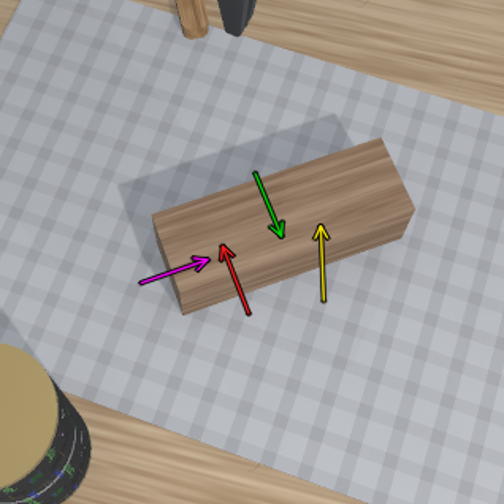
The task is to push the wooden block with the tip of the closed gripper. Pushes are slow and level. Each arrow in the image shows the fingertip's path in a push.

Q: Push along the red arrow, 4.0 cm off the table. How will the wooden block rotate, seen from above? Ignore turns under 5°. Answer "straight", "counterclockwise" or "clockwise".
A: clockwise
